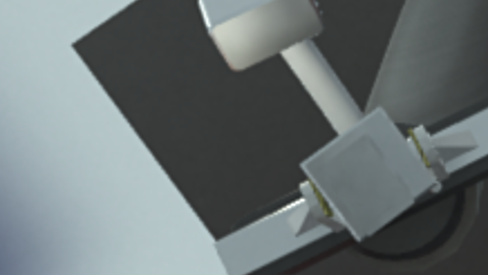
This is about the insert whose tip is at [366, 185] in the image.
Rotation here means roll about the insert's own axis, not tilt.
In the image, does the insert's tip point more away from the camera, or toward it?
Toward
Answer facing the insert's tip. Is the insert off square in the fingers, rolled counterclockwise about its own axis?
Yes
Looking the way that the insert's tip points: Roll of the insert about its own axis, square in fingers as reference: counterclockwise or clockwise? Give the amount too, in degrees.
11° clockwise
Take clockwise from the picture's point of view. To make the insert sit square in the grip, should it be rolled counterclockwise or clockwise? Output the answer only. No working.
Clockwise
